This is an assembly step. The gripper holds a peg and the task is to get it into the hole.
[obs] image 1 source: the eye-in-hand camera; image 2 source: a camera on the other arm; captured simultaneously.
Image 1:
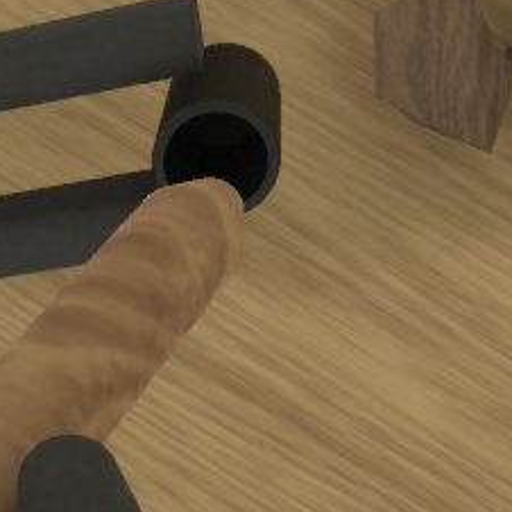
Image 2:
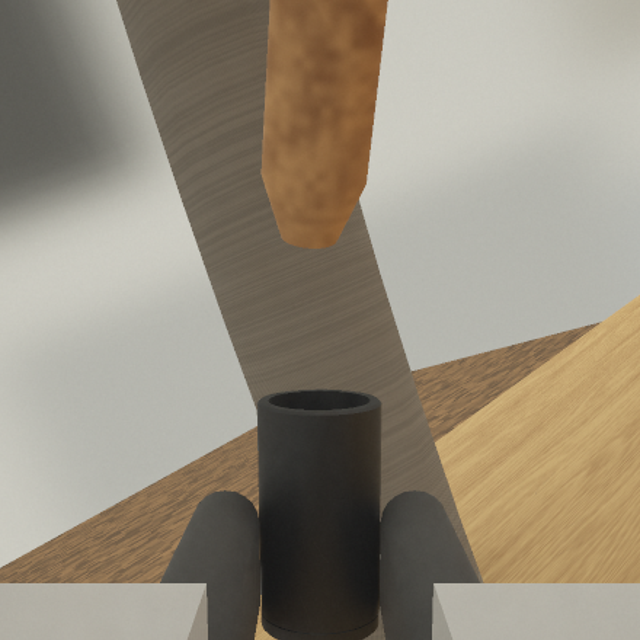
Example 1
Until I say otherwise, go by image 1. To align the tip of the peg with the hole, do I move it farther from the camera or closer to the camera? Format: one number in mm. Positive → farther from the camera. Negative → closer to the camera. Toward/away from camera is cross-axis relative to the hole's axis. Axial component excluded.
1.6
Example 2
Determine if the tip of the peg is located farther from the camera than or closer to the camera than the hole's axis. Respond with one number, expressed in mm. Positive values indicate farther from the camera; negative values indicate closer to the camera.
-1.6
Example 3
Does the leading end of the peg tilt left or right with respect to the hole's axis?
Right
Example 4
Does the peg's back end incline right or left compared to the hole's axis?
Left
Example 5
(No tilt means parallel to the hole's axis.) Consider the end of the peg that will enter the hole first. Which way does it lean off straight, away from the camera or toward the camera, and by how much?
Toward the camera, 11°
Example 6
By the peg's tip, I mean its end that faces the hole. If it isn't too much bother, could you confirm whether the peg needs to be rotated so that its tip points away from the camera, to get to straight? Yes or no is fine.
Yes
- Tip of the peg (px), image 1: (214, 205)
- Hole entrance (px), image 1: (215, 161)
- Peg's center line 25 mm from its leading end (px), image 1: (132, 303)
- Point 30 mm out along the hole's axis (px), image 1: (205, 236)
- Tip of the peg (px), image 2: (309, 237)
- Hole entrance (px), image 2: (319, 400)
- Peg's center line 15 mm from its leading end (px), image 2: (318, 128)
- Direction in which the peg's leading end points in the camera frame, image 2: [-0.09, 0.83, 0.55]
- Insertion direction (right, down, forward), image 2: [0.00, 0.97, 0.23]
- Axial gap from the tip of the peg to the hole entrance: 22.9 mm
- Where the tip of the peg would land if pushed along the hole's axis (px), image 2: (310, 398)
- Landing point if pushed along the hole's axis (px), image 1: (220, 151)
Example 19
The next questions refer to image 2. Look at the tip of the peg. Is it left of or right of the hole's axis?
Left
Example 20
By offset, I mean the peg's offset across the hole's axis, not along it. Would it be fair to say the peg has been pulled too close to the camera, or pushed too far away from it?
pushed
